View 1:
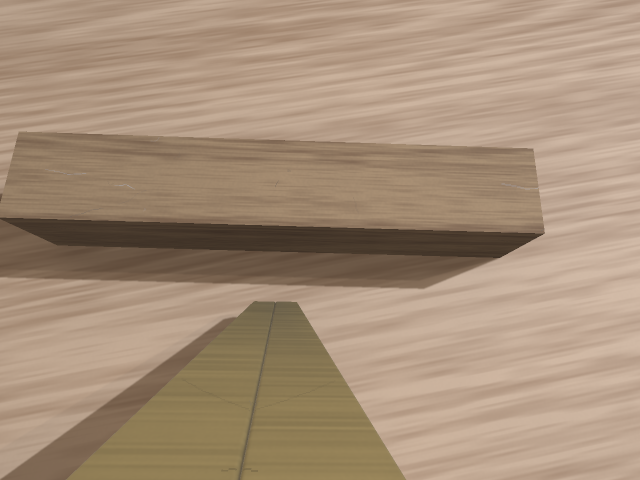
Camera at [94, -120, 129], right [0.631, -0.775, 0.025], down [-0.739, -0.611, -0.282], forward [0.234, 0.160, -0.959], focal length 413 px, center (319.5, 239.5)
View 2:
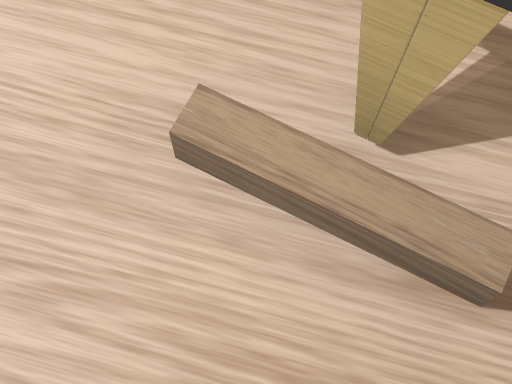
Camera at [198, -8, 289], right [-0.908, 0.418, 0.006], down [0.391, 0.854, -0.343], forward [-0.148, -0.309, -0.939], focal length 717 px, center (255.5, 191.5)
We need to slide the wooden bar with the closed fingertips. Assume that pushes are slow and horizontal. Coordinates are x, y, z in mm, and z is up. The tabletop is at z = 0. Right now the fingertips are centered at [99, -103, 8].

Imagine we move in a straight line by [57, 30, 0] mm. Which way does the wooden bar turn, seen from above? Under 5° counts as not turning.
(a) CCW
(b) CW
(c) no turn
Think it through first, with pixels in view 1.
The push goes from [275, 309] to [321, 118].
In view 1, it goes mostly up.
The center of mass is at [279, 200]. Projected to the push's height, it's at [281, 206].
The push's line passes right of the center of mass.
Pushing up, right of the center of mass, turns it counterclockwise.
Answer: a
